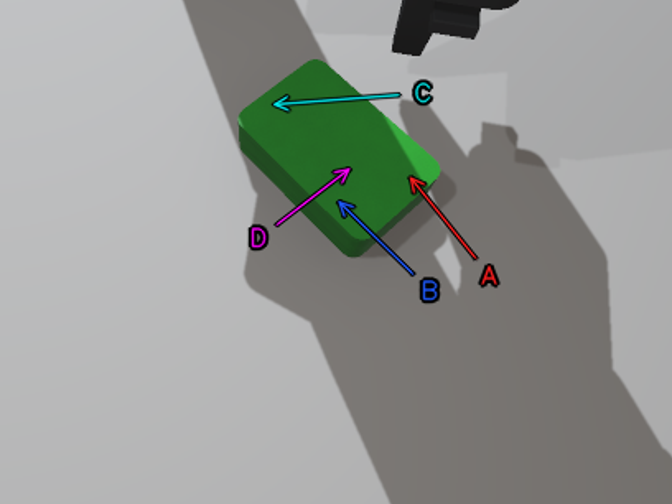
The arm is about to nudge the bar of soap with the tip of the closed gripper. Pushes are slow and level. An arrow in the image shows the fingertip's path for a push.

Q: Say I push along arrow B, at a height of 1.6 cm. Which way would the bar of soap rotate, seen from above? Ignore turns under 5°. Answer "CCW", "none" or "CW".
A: CW
